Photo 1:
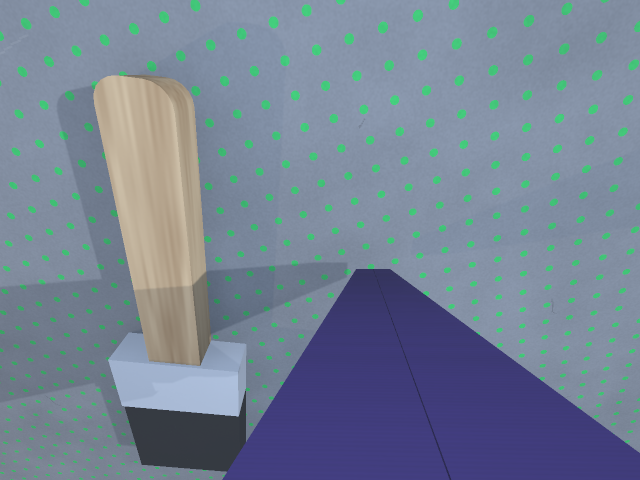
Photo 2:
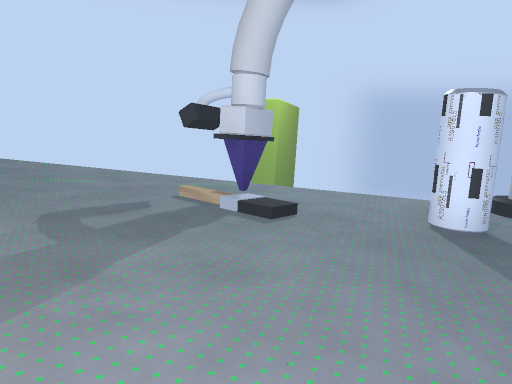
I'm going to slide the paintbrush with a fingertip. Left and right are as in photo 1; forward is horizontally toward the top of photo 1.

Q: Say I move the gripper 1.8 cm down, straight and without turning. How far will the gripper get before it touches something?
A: About 0.8 cm
